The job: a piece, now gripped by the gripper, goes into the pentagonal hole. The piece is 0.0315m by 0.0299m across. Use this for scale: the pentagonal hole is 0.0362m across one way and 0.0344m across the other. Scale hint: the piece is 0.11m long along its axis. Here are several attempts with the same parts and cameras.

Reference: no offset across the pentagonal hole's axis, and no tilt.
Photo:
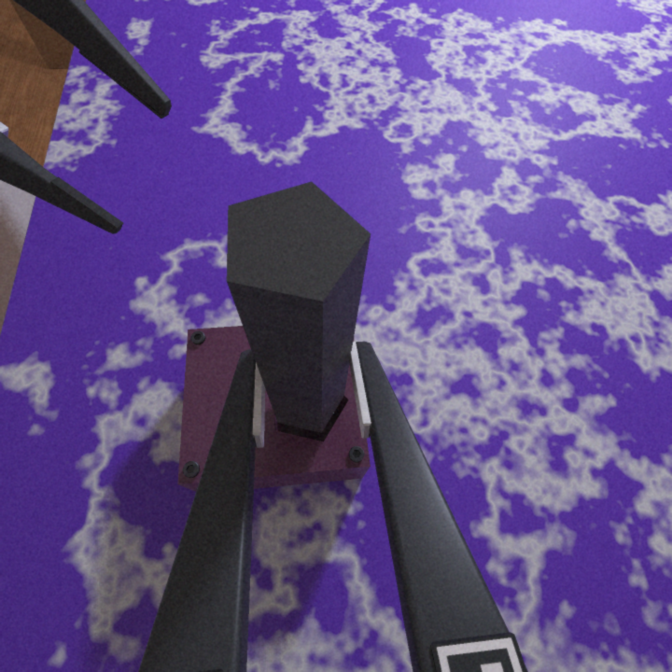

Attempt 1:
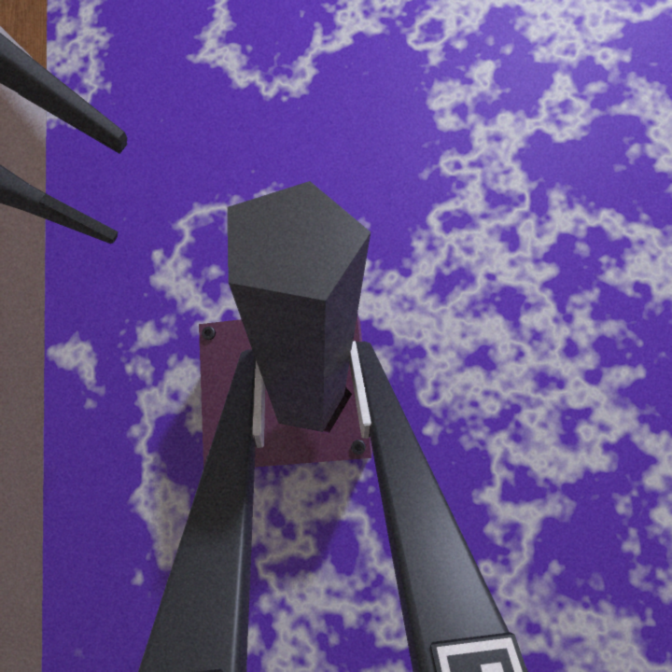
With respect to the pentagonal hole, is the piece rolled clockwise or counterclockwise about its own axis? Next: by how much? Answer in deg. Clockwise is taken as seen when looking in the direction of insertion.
counterclockwise, 3°

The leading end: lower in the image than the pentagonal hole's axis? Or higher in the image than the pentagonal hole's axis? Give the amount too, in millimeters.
lower, 0.5 mm

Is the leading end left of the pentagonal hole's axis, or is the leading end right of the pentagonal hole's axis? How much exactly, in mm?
right, 0.2 mm

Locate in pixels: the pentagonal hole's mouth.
(313, 397)

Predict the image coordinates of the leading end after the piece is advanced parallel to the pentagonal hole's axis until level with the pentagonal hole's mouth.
(313, 398)

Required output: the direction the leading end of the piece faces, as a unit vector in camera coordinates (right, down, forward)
[-0.03, 0.44, 0.90]
